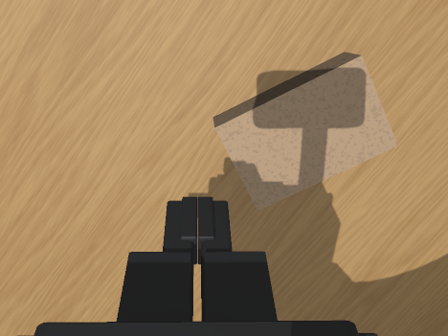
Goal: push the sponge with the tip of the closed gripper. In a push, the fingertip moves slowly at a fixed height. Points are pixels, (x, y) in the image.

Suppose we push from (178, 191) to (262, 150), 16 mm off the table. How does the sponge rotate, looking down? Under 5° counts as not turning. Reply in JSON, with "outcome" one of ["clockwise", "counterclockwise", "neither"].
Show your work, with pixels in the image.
In the image, it goes mostly right.
The center of mass is at (301, 130).
The push's line passes through the center of mass.
Pushing right, through the center of mass, slides it with almost no turn.
Answer: {"outcome": "neither"}
